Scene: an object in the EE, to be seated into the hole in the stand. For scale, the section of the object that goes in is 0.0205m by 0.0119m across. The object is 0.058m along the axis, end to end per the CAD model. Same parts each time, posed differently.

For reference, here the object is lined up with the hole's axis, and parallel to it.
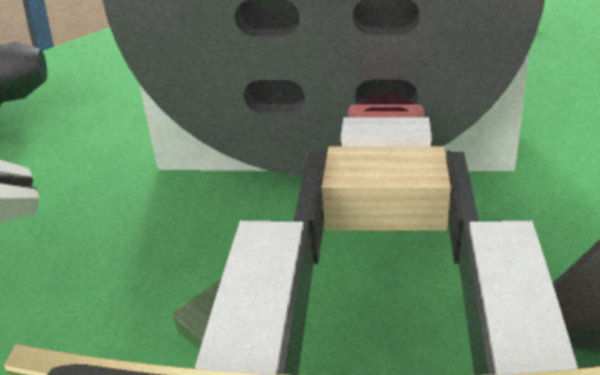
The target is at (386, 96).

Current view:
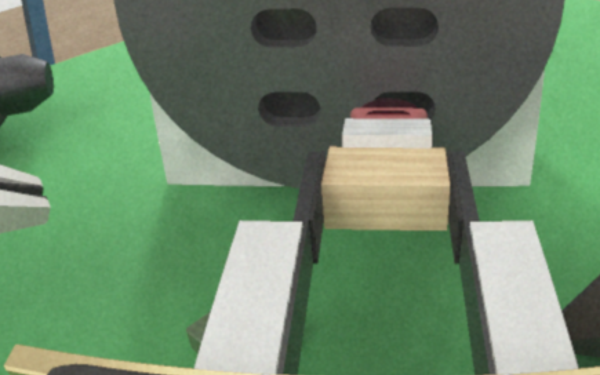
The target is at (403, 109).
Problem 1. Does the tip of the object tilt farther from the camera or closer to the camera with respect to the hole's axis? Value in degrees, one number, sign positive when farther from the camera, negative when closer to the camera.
0

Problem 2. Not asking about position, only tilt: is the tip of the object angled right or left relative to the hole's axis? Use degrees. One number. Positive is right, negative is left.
1

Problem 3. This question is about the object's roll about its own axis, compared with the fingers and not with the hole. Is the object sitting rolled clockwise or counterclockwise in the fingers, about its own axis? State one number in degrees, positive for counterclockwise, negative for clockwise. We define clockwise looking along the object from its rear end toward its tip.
0

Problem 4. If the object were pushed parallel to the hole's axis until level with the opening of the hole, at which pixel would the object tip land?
(389, 106)

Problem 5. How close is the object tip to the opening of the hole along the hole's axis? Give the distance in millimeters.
0 mm

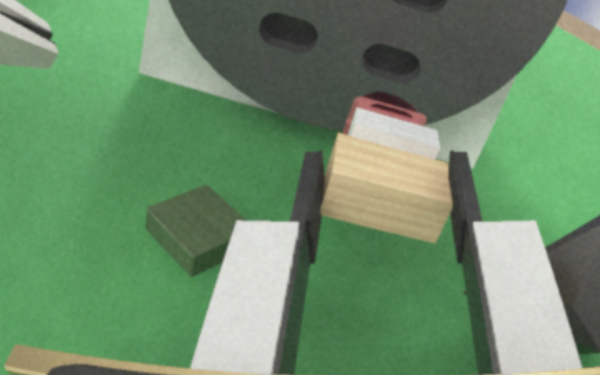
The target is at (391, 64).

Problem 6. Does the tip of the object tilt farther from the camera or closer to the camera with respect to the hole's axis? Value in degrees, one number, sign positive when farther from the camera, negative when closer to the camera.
0

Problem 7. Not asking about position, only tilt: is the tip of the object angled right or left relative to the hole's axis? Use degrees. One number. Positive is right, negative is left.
0

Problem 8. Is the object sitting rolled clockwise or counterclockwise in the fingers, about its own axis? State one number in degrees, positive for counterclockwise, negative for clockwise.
-18

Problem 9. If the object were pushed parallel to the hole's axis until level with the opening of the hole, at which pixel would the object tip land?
(386, 77)

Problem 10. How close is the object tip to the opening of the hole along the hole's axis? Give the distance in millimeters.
20 mm

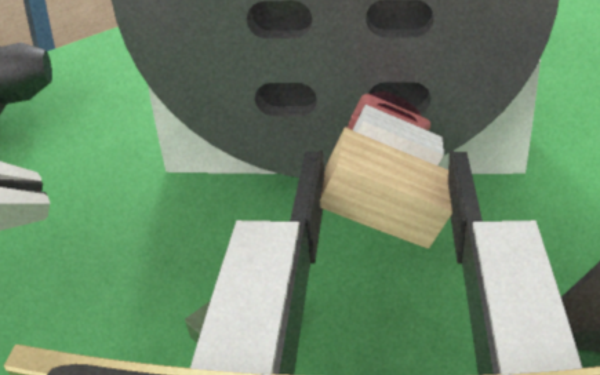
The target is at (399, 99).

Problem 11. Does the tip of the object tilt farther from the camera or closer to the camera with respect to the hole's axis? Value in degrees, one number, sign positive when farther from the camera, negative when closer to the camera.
0

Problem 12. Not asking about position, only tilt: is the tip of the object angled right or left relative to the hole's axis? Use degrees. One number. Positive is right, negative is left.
2

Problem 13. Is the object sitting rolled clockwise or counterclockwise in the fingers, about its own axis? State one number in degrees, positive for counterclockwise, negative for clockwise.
-25

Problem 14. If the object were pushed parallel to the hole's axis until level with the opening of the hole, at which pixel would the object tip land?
(391, 99)

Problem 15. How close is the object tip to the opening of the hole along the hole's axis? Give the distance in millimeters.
3 mm

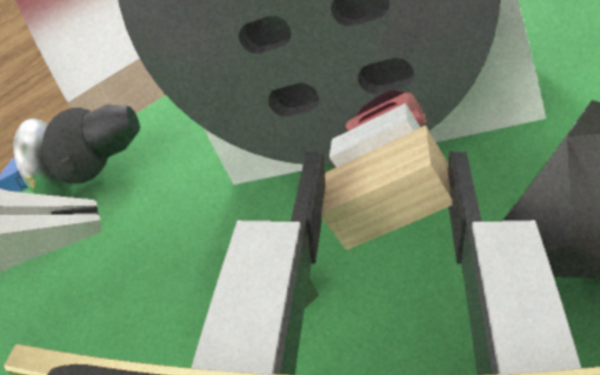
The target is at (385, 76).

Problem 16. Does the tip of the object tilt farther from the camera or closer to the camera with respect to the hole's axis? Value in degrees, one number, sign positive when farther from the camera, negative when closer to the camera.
4

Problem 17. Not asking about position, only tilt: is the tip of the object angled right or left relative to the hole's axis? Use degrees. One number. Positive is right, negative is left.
-7

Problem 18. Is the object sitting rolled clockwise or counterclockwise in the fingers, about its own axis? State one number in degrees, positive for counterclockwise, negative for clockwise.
29

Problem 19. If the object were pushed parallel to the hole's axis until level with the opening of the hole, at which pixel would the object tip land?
(394, 72)

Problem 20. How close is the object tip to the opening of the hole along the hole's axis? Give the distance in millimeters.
23 mm

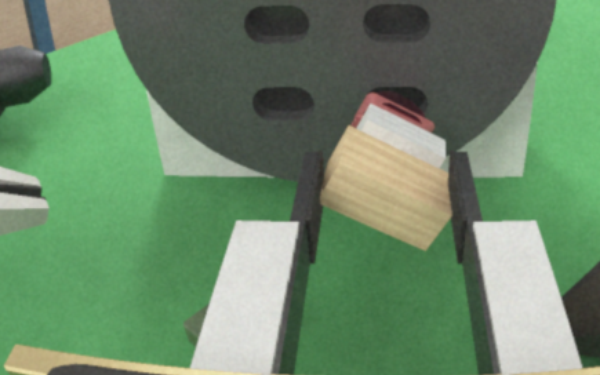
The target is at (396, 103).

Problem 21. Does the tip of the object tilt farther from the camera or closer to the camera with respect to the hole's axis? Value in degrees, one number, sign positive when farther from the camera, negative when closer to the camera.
0

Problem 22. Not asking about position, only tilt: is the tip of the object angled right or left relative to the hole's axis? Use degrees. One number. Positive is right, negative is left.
4

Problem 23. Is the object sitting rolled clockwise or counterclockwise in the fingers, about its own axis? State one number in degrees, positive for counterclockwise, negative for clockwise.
-27

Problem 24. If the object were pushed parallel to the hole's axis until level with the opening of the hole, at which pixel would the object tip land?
(396, 99)

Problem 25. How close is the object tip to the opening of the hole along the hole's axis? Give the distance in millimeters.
3 mm

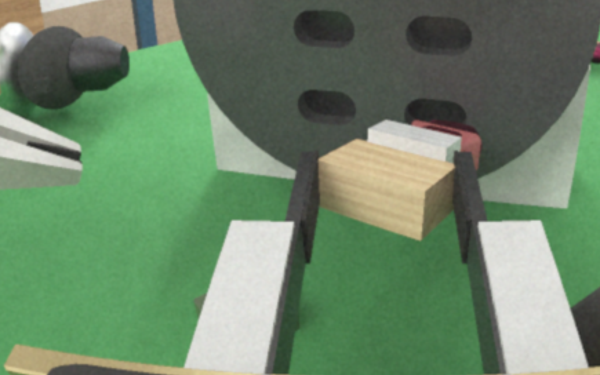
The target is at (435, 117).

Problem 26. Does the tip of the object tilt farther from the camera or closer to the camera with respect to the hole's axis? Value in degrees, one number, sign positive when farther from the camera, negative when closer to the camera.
3

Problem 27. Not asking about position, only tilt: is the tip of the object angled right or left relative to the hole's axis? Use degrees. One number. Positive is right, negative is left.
20

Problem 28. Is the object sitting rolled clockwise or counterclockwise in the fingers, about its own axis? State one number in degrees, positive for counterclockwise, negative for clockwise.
-3

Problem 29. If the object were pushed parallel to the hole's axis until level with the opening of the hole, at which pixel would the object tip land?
(463, 125)

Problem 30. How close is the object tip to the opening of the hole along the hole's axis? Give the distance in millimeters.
6 mm

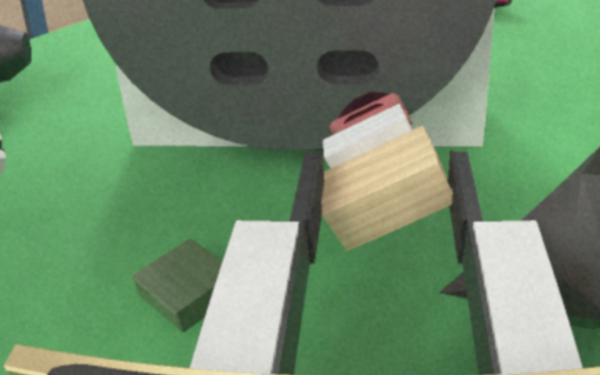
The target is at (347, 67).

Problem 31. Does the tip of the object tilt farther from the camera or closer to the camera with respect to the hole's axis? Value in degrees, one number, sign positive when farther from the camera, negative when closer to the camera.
1

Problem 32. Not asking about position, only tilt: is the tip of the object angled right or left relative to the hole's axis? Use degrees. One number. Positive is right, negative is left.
-8

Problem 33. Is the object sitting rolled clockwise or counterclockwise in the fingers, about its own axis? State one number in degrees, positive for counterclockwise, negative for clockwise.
25

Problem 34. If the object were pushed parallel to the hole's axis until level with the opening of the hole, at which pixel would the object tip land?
(366, 88)

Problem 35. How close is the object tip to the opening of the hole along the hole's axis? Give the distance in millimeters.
12 mm
